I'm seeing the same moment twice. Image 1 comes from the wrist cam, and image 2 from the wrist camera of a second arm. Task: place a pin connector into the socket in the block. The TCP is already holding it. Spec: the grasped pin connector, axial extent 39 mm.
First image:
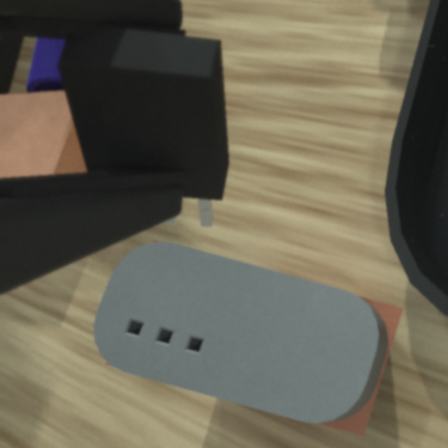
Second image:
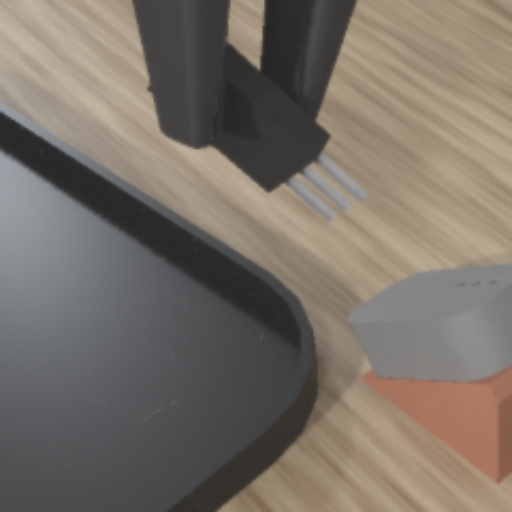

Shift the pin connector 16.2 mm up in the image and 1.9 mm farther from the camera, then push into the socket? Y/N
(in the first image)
No. That move goes the wrong way. Tilt the pin connector's rear end 22° down in the image and 4° farther from the camera, pivoting on its tip. Roll it 14° clockwise, as seen from its rear end. Shift the pin connector 16.2 mm down in the image and 1.9 mm farther from the camera. Then push it straight in.
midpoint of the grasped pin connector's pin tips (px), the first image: (170, 219)
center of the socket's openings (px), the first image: (164, 336)
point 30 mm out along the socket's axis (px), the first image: (88, 321)
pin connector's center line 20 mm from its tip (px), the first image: (156, 141)
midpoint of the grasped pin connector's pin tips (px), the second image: (347, 208)
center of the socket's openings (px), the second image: (478, 282)
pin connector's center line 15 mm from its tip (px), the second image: (284, 151)
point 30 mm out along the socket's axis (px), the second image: (408, 135)
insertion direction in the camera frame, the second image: [0.43, 0.83, 0.35]
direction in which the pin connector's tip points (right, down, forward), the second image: [0.71, 0.58, 0.40]
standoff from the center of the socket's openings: 24.2 mm
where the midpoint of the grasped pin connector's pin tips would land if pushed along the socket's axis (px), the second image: (407, 325)
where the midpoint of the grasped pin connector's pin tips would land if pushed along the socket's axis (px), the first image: (218, 245)
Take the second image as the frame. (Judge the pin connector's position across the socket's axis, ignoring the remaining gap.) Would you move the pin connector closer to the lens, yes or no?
No
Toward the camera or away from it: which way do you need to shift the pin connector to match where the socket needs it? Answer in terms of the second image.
Away
